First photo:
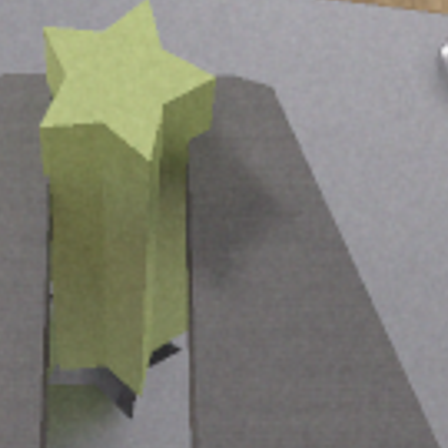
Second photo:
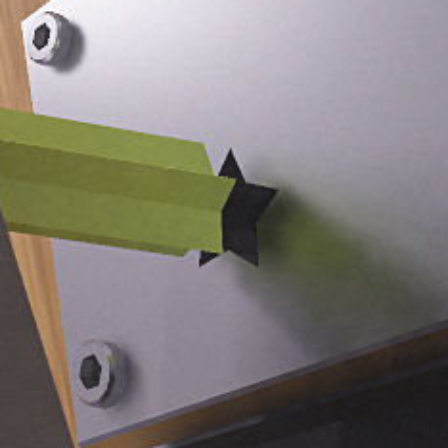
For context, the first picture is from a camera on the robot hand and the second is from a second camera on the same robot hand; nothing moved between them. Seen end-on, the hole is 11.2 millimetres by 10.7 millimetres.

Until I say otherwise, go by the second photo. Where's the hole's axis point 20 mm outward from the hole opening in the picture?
x=56, y=170
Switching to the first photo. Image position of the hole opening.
x=108, y=343
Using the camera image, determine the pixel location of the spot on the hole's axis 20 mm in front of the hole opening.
x=178, y=258
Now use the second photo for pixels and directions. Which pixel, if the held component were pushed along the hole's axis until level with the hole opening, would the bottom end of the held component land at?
x=228, y=210
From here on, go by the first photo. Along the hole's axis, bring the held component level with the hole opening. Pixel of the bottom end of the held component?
x=108, y=340
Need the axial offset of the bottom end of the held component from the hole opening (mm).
3.2 mm
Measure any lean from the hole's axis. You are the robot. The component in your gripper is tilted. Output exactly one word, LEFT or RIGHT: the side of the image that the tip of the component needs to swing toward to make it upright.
LEFT
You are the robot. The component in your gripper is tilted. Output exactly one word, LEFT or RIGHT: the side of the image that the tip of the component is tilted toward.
RIGHT
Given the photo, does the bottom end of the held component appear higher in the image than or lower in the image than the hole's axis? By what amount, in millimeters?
Higher, 0.2 mm
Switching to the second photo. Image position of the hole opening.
x=229, y=213
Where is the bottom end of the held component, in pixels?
x=202, y=204
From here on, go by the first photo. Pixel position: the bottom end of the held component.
x=118, y=328
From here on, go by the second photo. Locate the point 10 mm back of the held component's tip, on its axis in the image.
x=100, y=188
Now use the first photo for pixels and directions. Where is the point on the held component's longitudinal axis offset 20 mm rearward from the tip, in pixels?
x=118, y=217
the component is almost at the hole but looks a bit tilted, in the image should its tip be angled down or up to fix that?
its tip should be angled up.
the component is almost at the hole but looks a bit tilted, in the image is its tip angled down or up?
its tip is angled down.
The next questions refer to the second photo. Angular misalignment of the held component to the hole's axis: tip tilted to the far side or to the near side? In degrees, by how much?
Near side, 14 degrees
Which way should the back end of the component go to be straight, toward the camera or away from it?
Toward the camera, by 14°.
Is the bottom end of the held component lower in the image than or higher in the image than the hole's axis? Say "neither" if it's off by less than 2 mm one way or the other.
neither
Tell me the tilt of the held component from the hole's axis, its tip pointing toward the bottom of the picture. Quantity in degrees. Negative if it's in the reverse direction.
-4
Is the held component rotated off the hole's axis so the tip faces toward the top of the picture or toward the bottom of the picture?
Up
